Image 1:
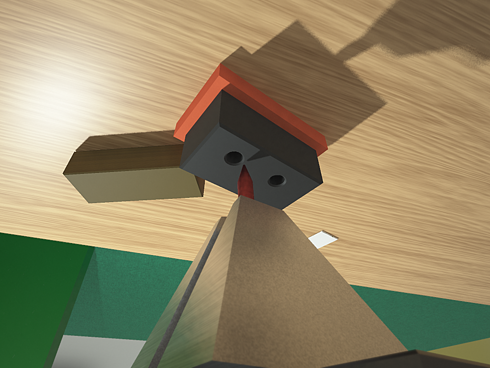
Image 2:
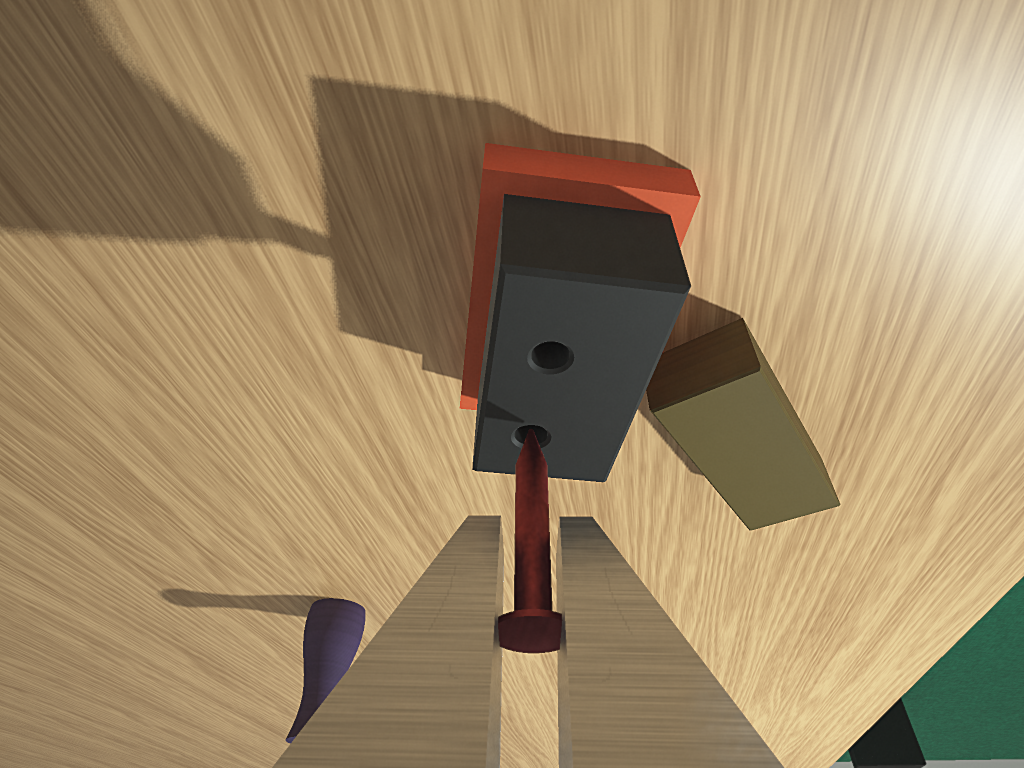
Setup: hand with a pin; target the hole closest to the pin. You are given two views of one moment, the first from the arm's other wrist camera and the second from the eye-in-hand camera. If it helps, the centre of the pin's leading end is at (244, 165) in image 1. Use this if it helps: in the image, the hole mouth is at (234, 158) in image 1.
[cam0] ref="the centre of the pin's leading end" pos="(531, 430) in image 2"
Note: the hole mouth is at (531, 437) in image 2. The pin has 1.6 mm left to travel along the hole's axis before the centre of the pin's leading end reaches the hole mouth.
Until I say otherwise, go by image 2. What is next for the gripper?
Tilt the pin's rear end 3° to the far side, pivoting on its tip. Move the pin 4 mm to the far side. Then slide it straight in.
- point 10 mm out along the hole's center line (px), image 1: (233, 177)
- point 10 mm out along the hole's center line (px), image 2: (531, 478)
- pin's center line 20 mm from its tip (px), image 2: (532, 516)
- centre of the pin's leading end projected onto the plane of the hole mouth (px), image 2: (531, 424)
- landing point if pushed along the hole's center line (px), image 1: (244, 162)

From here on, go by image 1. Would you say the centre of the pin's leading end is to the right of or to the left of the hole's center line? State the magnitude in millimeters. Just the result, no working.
4 mm right
